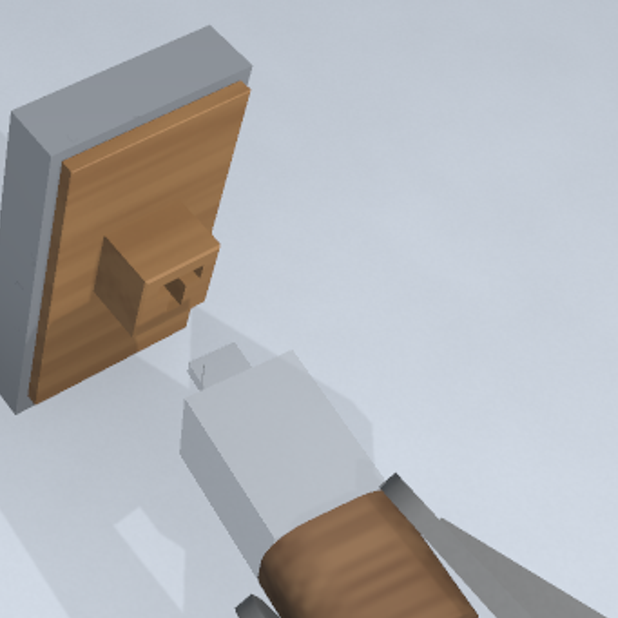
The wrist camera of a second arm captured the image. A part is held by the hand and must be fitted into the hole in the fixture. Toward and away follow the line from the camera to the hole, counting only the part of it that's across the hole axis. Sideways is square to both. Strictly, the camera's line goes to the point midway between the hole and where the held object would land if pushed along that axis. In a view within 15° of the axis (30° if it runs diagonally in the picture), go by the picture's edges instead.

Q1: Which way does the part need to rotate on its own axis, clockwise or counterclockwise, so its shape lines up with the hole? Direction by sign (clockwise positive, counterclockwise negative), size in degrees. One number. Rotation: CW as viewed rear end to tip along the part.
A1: 7.8
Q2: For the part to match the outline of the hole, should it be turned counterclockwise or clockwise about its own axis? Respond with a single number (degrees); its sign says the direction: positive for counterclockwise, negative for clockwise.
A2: -7.8
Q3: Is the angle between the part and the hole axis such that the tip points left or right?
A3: right
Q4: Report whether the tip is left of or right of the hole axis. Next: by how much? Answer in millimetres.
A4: 3.5 mm left
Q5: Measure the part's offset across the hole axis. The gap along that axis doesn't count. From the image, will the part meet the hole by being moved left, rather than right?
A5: No
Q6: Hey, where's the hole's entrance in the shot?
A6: (177, 293)
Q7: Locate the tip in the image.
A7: (209, 365)
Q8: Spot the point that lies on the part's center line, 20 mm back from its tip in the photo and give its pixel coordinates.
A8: (282, 475)
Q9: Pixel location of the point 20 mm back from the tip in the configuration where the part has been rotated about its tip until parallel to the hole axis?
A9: (297, 467)
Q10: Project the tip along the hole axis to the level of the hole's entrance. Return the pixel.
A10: (161, 310)
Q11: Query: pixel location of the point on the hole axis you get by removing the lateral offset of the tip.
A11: (225, 347)
